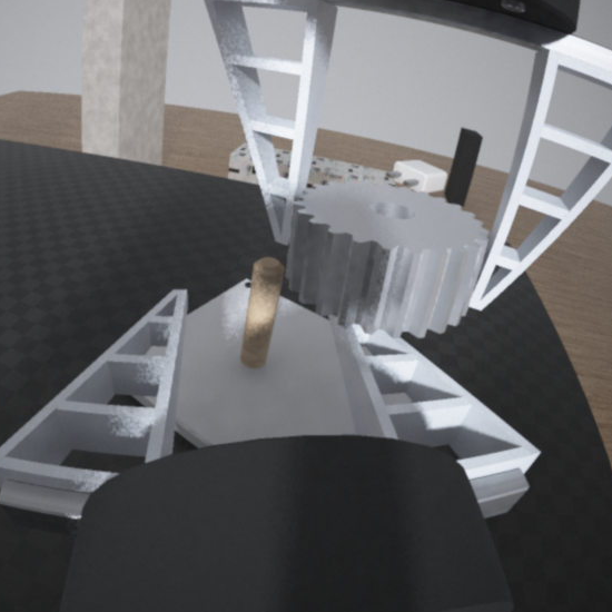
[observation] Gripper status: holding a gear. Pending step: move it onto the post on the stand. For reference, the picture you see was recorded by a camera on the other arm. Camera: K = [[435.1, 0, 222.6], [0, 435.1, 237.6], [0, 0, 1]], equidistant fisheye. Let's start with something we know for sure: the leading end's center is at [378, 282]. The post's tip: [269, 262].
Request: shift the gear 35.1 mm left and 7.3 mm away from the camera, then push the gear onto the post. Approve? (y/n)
No. Swing the gear's back end 4° right and 3° towards the camera, pivoting on its leading end. Then make that move, and push it straight on.
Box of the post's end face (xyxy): [260, 257, 279, 267]
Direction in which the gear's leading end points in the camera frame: [-0.03, 0.91, 0.41]
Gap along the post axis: 6.0 mm
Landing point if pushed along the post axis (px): [373, 298]
